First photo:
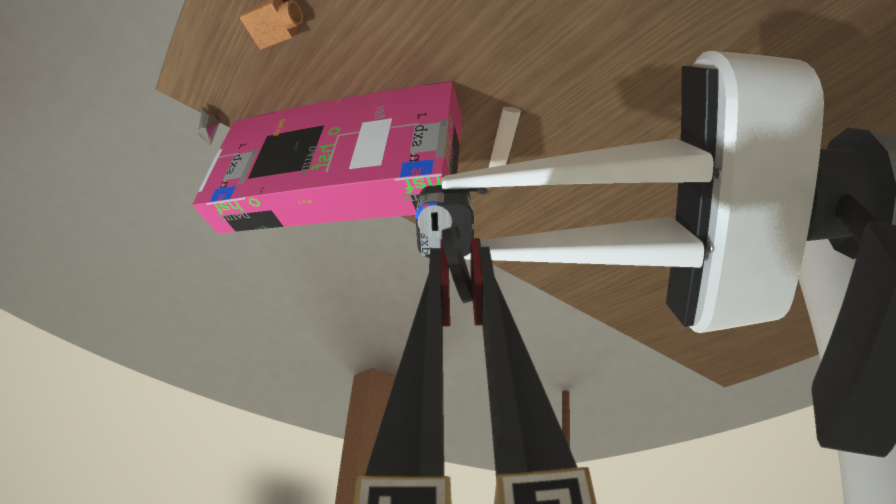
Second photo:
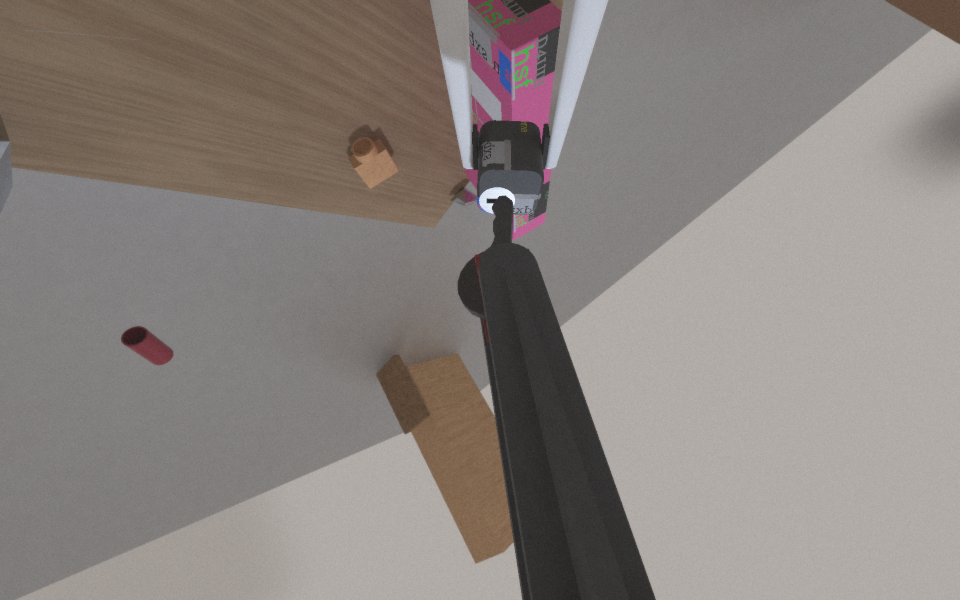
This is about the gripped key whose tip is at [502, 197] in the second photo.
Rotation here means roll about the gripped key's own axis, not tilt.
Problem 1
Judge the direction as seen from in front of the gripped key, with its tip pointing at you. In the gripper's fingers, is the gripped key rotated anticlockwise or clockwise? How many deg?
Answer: 16° clockwise

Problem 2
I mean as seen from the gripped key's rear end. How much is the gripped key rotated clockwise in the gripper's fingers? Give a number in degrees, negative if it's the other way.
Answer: -16

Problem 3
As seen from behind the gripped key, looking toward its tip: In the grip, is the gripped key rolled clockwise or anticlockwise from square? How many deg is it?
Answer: 16° anticlockwise
